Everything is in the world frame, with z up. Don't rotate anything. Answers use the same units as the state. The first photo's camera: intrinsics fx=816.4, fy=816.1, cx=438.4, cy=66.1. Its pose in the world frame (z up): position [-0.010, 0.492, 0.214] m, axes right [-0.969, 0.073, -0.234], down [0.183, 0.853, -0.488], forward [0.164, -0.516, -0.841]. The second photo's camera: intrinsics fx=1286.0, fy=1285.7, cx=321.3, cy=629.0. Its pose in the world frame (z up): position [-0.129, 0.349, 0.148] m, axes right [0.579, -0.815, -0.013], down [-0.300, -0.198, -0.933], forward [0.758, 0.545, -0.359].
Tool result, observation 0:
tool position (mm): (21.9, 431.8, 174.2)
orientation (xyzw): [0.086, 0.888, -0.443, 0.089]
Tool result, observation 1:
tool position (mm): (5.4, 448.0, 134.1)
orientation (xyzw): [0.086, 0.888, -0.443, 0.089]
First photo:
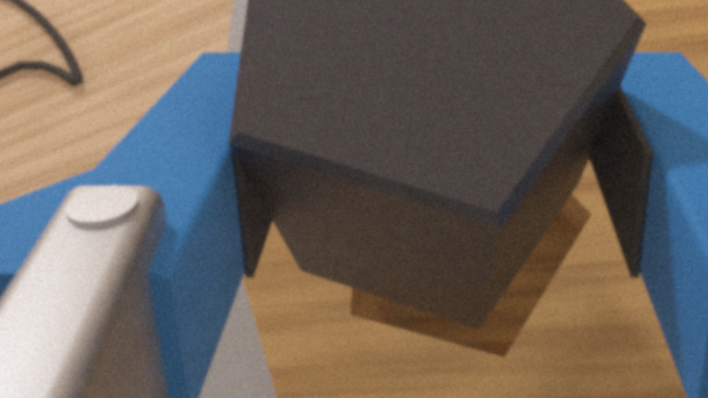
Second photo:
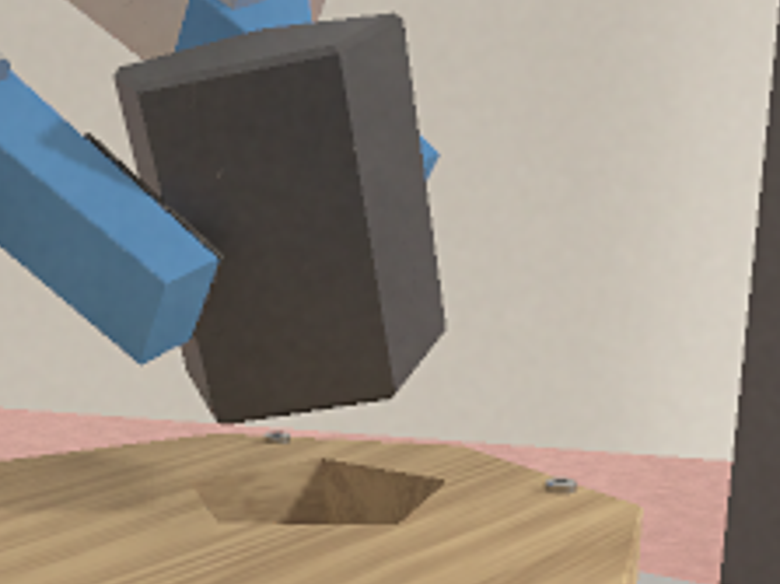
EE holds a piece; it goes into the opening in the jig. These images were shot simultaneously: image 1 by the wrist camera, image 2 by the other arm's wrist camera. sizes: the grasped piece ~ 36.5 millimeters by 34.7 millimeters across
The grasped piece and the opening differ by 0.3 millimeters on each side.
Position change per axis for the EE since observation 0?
(-16.5, 16.2, -40.1)
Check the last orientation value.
[0.086, 0.888, -0.443, 0.089]
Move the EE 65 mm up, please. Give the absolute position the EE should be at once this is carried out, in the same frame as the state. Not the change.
(5.4, 448.0, 199.1)
